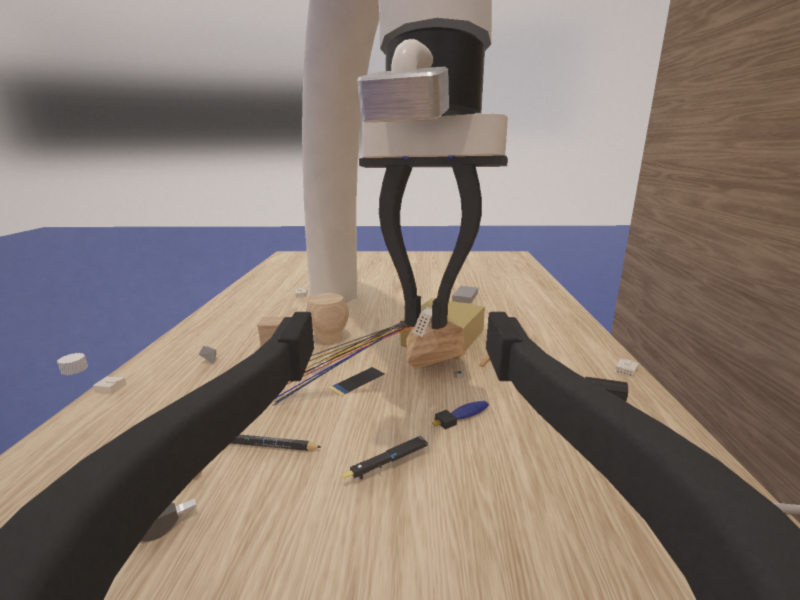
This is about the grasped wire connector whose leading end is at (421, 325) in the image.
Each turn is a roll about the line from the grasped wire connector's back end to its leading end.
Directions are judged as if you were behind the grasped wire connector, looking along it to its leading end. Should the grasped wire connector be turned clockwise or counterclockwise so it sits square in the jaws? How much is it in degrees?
clockwise, 19.7°

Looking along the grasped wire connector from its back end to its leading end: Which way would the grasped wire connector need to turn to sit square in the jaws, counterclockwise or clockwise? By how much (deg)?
clockwise, 19.7°

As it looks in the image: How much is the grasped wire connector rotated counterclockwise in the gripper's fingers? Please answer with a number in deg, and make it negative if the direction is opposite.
-19.7
